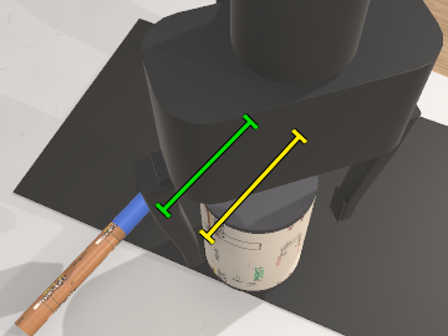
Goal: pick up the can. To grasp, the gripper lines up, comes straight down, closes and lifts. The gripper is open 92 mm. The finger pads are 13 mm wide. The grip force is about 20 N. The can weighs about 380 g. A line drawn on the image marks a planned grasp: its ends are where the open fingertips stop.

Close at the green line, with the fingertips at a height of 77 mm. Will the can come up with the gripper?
No
